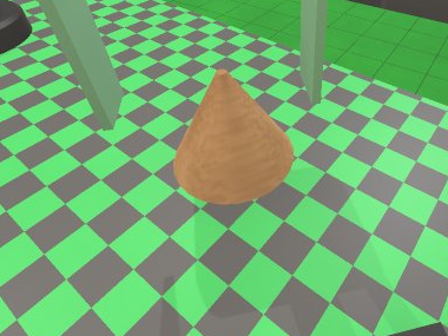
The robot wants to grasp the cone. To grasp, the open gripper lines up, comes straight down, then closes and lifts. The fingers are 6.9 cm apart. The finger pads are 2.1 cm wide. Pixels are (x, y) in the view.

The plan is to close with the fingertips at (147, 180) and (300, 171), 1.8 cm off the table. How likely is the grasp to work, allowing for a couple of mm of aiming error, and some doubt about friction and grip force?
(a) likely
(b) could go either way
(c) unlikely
c
